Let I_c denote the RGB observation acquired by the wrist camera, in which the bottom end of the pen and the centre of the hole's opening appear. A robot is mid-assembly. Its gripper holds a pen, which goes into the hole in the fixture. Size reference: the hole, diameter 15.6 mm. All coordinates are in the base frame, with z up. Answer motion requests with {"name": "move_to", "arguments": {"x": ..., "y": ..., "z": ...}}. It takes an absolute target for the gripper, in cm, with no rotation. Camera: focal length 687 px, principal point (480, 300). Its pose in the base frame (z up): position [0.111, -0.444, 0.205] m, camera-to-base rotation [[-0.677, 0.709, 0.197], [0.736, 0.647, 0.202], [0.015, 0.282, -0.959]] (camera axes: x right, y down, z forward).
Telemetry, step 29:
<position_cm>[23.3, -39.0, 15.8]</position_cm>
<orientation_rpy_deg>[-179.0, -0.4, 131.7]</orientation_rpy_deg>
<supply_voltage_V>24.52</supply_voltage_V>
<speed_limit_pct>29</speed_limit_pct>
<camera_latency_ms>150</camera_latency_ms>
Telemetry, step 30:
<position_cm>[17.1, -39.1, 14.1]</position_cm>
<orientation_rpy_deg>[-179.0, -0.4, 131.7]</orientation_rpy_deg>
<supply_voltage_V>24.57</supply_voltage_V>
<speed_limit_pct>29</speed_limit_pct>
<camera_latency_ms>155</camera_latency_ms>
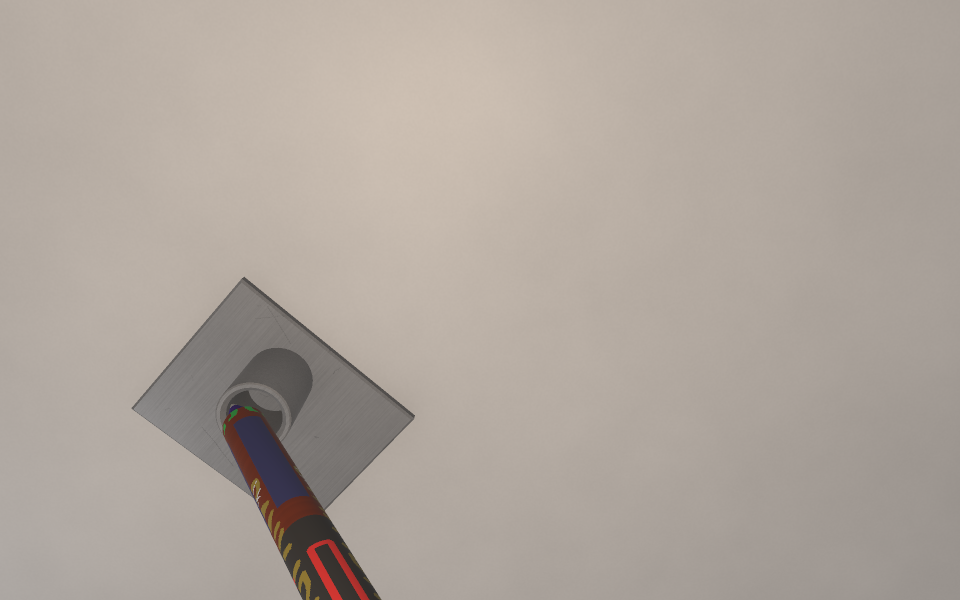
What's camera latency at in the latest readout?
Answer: 155 ms

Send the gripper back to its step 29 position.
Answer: {"name": "move_to", "arguments": {"x": 23.3, "y": -39.0, "z": 15.8}}
